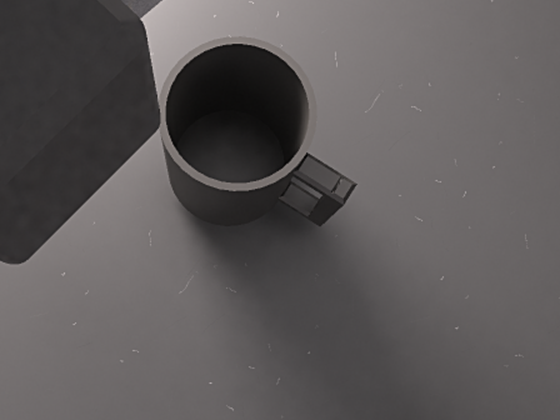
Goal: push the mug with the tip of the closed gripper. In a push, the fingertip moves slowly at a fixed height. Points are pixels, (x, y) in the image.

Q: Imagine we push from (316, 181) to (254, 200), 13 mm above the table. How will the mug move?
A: It slides, and turns clockwise by about 35° (seen from above).
